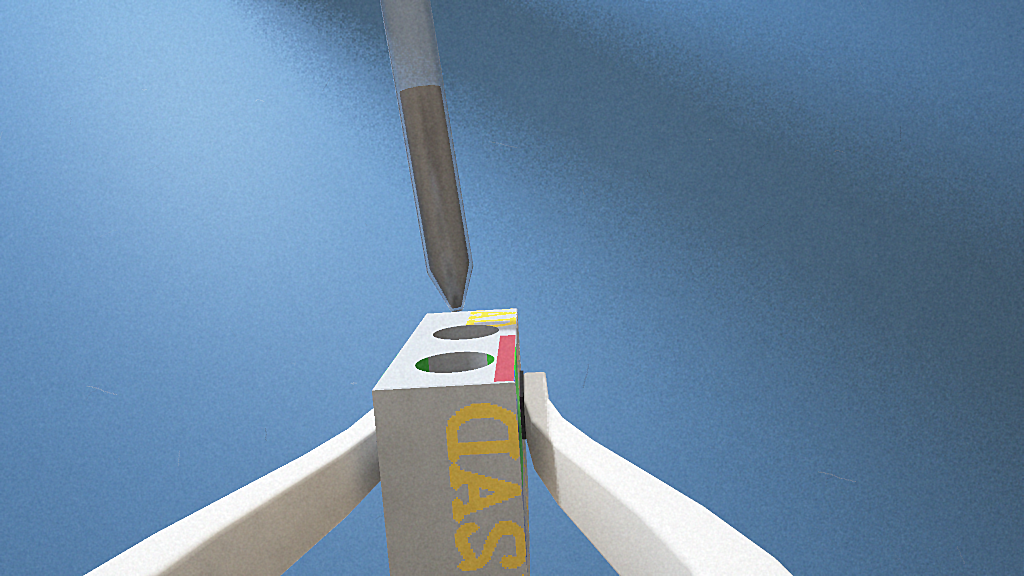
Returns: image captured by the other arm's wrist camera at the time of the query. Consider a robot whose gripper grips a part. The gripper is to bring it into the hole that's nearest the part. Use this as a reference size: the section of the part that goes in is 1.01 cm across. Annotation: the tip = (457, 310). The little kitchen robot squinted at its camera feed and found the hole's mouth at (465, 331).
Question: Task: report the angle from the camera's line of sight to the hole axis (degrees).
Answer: 78°
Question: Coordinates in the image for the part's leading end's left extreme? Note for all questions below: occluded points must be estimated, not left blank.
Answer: (451, 311)
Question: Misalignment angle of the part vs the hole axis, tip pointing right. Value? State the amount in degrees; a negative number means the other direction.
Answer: 5
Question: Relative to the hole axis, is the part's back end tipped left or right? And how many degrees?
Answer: left, 5°
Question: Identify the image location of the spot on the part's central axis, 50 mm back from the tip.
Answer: (417, 74)
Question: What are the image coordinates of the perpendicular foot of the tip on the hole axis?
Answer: (464, 314)
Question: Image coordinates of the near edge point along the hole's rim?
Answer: (466, 339)
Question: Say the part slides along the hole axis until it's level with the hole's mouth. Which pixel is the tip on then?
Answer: (458, 327)
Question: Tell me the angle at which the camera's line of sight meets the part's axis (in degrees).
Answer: 82°
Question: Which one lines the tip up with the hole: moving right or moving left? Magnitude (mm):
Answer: right, 1.5 mm
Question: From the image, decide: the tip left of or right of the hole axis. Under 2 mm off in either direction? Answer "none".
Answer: none
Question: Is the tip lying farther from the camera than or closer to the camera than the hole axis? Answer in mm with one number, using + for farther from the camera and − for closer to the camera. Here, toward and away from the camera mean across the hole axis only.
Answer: 5.4
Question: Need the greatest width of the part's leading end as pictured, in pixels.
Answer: 12 px
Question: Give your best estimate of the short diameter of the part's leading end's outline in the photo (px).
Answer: 2 px
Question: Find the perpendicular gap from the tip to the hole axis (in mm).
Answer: 5.6 mm
